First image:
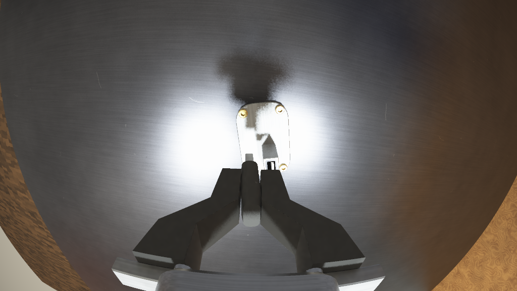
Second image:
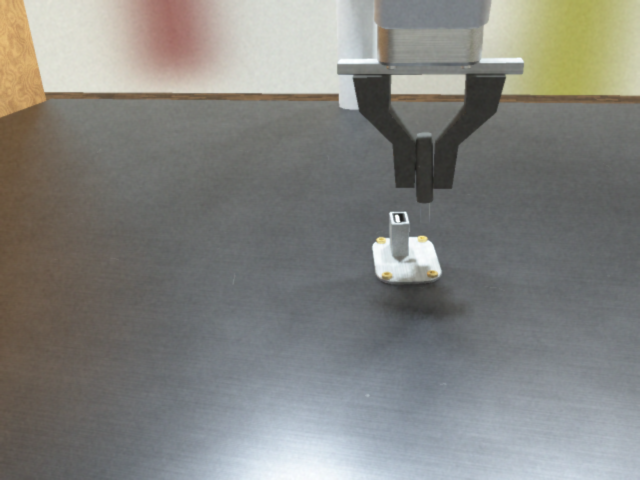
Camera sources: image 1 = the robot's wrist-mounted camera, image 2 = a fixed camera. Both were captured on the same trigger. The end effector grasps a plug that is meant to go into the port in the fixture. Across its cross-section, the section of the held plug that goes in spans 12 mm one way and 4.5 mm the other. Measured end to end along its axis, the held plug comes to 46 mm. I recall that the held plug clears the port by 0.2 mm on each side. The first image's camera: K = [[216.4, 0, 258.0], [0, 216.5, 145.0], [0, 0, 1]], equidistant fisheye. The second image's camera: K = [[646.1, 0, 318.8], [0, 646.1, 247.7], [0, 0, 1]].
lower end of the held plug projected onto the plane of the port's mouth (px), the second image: (425, 222)
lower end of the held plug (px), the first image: (248, 162)

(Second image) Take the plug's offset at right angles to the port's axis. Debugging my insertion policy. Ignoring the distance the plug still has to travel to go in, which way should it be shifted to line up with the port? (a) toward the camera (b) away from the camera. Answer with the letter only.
b

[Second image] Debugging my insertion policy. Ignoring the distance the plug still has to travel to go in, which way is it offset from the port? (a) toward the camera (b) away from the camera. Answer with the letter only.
a
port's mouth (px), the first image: (271, 169)
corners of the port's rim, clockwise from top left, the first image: (266, 161), (275, 160), (276, 177), (268, 178)

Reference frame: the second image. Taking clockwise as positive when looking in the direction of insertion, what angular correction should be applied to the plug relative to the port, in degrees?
-8°

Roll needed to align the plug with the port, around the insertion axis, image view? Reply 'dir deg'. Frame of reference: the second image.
ccw 8
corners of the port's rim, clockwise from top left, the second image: (393, 213), (402, 213), (404, 221), (395, 222)
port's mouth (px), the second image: (399, 217)
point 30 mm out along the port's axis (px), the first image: (276, 200)
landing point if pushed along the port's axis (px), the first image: (248, 160)
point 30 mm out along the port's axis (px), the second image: (399, 165)
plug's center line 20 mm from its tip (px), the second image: (424, 183)
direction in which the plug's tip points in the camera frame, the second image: [0.08, 0.90, 0.43]

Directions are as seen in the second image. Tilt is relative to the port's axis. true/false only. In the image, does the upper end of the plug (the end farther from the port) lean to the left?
true

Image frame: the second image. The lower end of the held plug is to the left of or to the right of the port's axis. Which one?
right

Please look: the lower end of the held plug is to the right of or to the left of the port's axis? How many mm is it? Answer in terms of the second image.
14.0 mm right
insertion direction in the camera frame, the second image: [0.05, 0.90, 0.43]
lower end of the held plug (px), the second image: (425, 218)

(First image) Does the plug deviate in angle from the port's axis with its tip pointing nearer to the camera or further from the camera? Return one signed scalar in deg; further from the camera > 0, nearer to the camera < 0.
0

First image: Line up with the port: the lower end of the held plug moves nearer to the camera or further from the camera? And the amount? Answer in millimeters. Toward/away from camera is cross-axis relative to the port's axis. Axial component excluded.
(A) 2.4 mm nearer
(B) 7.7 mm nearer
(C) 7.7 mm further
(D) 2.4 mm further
C

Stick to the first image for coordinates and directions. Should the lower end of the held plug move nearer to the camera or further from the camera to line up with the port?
further
